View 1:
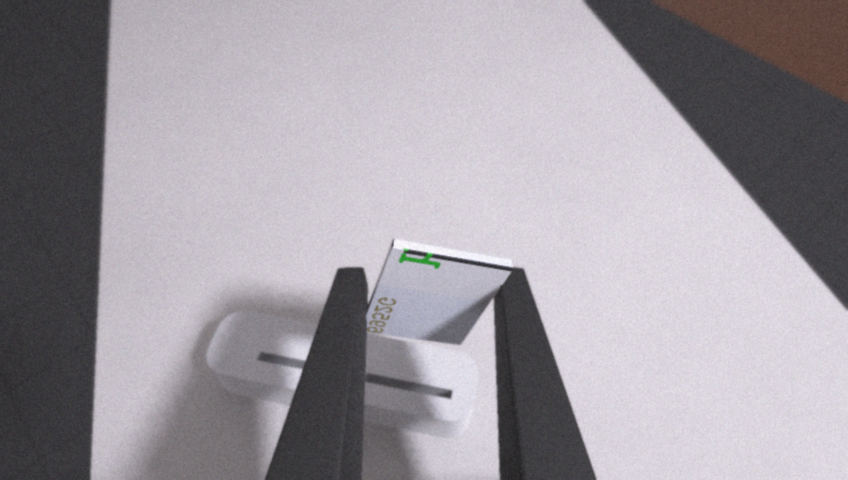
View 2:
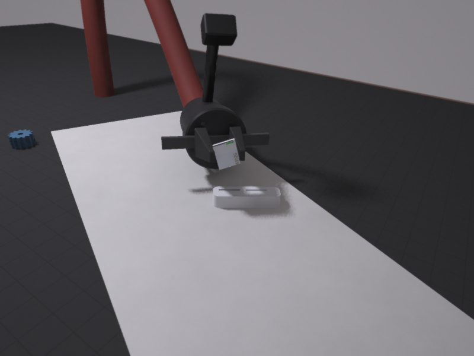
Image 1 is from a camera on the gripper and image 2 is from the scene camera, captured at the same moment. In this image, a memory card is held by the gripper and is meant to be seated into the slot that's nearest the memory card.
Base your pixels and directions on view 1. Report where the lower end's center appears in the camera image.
(411, 335)
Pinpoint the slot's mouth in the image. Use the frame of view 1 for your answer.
(408, 385)
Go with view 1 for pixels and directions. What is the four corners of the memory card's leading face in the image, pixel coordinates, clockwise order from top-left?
(360, 324), (459, 337), (460, 345), (359, 332)
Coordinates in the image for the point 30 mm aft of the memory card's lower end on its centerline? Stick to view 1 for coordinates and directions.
(451, 259)
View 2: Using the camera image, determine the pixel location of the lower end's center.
(229, 166)
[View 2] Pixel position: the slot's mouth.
(229, 189)
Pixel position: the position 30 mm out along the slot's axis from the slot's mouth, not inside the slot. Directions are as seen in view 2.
(230, 167)
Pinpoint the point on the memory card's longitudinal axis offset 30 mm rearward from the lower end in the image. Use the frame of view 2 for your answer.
(223, 143)
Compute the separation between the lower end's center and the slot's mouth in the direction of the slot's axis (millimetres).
31 mm
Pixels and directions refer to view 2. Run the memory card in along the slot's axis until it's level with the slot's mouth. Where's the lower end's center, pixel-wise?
(228, 190)
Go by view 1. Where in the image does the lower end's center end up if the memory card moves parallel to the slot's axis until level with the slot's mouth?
(411, 385)
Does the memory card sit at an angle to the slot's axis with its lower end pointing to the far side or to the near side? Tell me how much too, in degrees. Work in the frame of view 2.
far side, 8°
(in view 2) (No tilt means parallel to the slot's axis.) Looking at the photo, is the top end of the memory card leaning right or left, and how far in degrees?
Left, 14°
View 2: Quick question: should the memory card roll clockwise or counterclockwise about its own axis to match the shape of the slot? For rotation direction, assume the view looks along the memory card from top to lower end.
clockwise
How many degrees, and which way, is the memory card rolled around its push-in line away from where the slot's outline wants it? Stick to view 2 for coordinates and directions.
11° counterclockwise.
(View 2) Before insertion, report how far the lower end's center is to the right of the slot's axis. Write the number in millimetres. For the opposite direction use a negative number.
-1
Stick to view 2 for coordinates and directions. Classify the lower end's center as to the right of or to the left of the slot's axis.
left
